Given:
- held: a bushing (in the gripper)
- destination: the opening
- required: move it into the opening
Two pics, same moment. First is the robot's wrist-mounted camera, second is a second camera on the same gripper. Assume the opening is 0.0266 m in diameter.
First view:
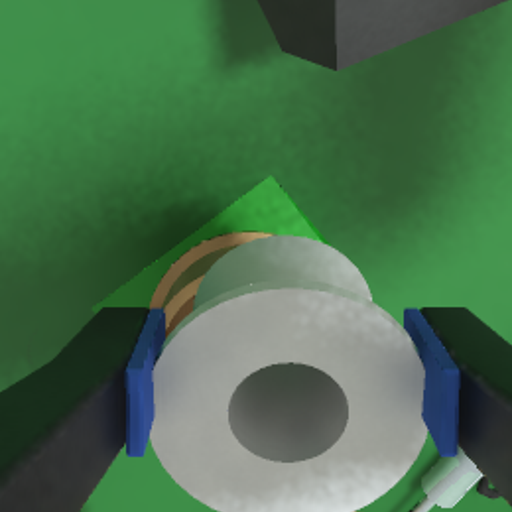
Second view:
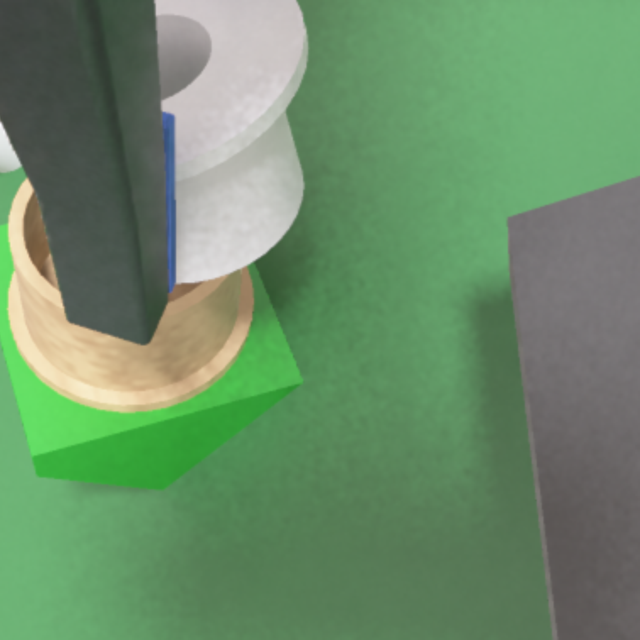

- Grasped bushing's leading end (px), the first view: (283, 316)
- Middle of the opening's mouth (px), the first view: (248, 364)
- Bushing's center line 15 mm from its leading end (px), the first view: (286, 381)
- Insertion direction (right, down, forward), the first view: [-0.01, -0.12, 0.99]
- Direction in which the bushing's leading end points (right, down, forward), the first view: [-0.01, -0.40, 0.92]
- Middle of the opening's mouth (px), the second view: (127, 222)
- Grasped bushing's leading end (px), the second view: (199, 200)
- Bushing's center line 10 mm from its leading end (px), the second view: (176, 138)
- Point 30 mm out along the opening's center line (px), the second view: (117, 54)
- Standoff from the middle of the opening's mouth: 15.1 mm
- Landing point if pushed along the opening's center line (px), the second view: (197, 275)
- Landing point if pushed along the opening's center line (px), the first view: (279, 290)

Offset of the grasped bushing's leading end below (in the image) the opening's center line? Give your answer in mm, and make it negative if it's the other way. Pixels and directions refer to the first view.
-11.2

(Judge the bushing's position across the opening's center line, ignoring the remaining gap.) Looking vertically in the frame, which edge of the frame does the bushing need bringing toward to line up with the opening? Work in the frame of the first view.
The bottom edge

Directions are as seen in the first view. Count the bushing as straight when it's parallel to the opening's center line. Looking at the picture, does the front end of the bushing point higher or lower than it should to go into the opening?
higher

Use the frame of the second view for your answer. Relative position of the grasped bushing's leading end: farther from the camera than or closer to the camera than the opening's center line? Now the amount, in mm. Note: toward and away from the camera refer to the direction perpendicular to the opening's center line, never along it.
8.3 mm closer

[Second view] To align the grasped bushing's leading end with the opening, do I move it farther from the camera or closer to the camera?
Farther
